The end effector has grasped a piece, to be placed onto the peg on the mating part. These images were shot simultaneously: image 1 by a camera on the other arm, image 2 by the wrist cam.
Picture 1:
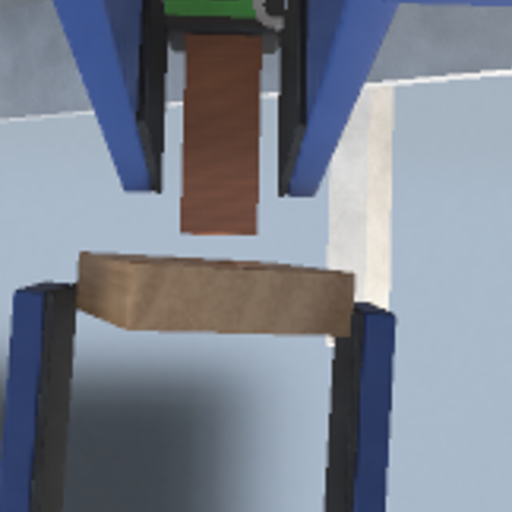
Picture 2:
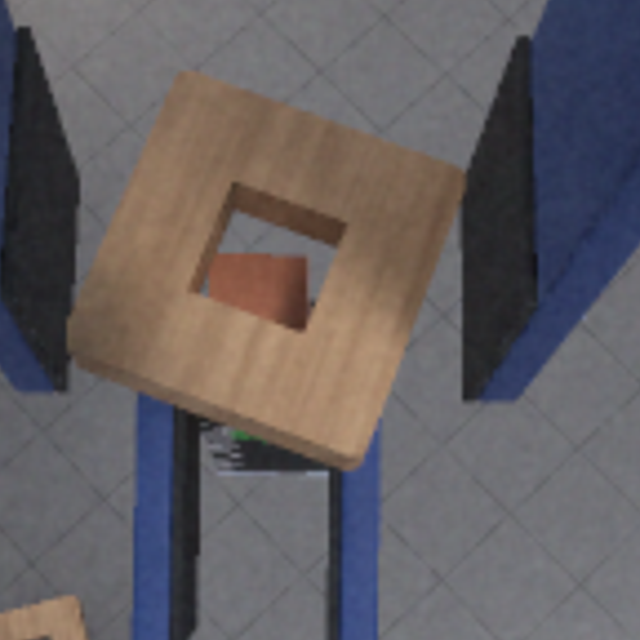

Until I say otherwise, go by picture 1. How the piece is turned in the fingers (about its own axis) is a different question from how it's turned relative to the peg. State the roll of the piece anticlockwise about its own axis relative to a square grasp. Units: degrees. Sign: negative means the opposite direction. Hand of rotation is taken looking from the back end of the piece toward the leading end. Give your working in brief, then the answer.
Across its leading end, its midline runs from (101, 255) to (310, 266)
Square in the fingers, that would run from (98, 254) to (320, 268)
So it's rolled about 20° clockwise
Answer: -20
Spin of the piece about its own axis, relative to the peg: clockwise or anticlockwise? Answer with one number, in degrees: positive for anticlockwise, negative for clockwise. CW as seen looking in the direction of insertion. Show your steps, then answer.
Across its leading end, its midline runs from (101, 255) to (310, 266)
Matched to the peg, that would run from (98, 254) to (320, 268)
So it's rolled about 20° clockwise
Answer: -20
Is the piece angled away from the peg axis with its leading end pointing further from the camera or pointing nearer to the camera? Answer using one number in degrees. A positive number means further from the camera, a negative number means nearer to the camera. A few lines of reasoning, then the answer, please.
If it were straight, the piece would be seen about 91° from end-on
It's seen about 91° from end-on
Its back end leans 91 - 91 = 0°
Answer: 0
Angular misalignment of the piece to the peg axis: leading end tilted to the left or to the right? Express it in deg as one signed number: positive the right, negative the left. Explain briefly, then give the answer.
Leading end at (209, 261)
10 mm back along its center line: (204, 342)
If it were straight, that would be at (207, 343)
The difference has a component of 3.2 px to the left
At about 8.08 px/mm, that's 3.2 / 8.08 = 0.4 mm
Its back end leans asin(0.4 / 10) = 2° that way, so its leading end points to the right
Answer: 2
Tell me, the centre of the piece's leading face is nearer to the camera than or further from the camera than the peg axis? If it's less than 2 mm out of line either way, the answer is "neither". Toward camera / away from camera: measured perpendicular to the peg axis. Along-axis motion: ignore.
neither
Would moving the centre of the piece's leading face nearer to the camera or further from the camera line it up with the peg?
nearer
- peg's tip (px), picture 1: (218, 234)
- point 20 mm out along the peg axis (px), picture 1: (214, 399)
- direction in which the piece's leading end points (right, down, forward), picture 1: [0.06, -1.00, 0.05]
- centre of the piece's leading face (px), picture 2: (267, 282)
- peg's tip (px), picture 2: (257, 301)
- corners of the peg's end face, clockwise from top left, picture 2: (209, 253), (307, 254), (306, 350), (206, 349)
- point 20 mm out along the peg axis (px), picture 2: (247, 233)
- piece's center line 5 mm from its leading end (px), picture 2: (267, 264)
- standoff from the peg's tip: 3.3 mm
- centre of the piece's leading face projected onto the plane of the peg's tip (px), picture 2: (268, 292)
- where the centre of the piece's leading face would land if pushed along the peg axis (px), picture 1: (210, 234)
